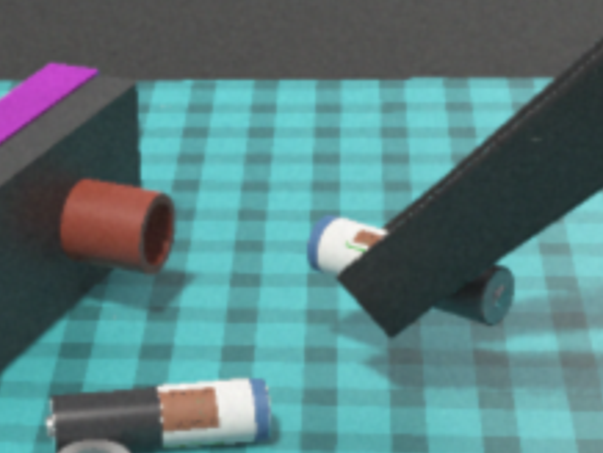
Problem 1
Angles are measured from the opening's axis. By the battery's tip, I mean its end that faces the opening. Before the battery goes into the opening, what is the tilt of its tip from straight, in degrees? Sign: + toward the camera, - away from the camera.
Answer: -14.2°

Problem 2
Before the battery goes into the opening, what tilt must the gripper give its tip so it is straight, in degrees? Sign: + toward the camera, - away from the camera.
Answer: +14.2°

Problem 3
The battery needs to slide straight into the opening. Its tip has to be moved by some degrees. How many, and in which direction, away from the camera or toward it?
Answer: 14.2 degrees, toward the camera.

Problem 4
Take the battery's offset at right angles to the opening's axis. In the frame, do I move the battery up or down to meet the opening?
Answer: down

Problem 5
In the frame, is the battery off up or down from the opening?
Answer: up

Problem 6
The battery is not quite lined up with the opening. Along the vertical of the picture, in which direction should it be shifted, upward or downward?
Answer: Downward

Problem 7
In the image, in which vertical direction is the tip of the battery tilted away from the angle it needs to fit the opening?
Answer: Up
